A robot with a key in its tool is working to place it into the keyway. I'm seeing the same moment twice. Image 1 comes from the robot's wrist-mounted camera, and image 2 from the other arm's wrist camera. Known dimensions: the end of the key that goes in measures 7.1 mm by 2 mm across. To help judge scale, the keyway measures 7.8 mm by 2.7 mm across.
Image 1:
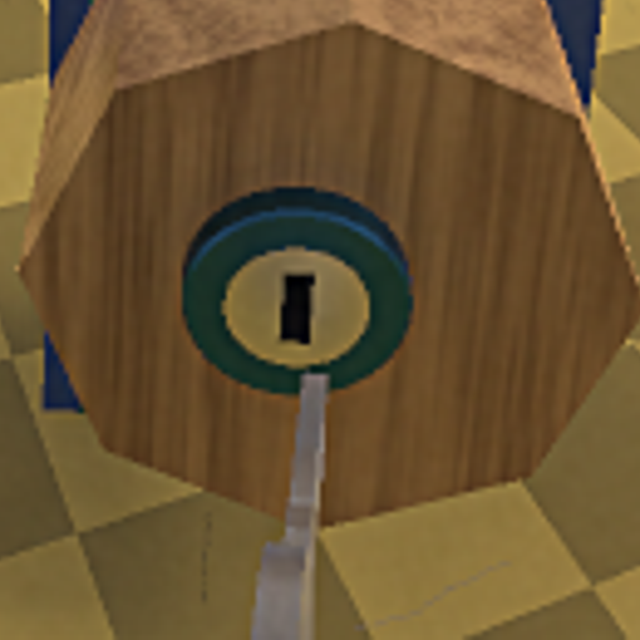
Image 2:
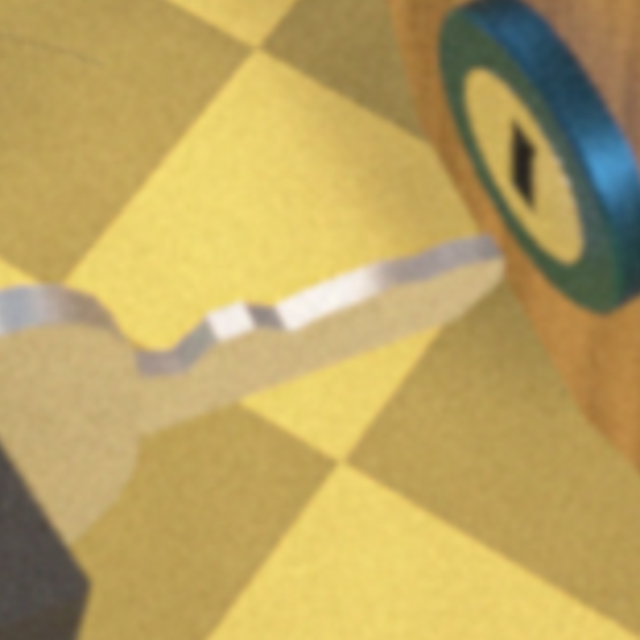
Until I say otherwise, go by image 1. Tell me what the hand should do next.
Tilt the key's tail end 7 degrees right and 6 degrees farther from the camera, pivoting on its tip. Turn it 4 degrees clockwise, as seen from its tail end. Shift the key 1.3 mm left and 5.4 mm closer to the camera. Then slide it straight in.
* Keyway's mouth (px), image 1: [296, 307]
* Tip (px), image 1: [315, 384]
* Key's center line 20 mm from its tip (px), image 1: [296, 578]
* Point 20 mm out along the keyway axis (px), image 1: [305, 510]
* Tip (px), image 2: [495, 256]
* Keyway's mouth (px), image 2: [523, 165]
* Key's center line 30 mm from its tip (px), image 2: [35, 426]
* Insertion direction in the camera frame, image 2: [0.82, -0.40, 0.41]
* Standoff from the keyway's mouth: 3.2 mm
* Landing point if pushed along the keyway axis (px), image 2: [538, 231]
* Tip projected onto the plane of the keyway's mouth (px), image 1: [313, 355]
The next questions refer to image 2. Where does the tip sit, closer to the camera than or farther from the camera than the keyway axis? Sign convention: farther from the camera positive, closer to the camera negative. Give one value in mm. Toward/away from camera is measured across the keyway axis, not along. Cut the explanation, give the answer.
+3.8
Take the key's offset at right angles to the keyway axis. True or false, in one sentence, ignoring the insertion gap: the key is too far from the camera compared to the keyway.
True, it is too far from the camera.
